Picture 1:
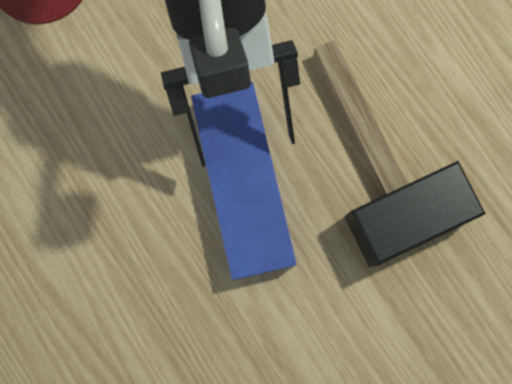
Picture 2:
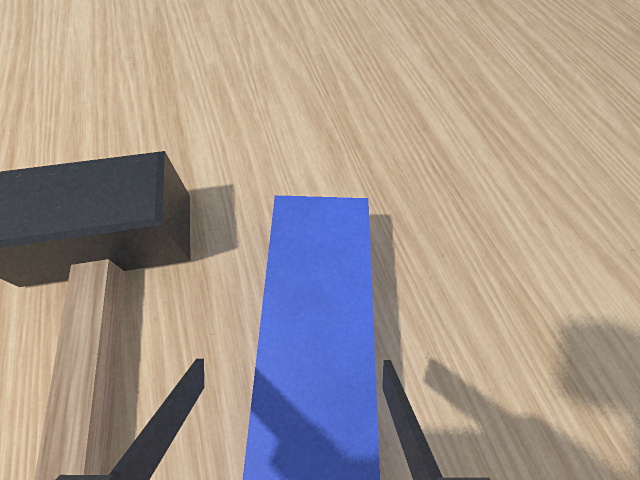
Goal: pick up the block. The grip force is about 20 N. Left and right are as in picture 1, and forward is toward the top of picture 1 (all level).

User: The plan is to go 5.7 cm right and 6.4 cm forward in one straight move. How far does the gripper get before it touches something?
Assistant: All the way
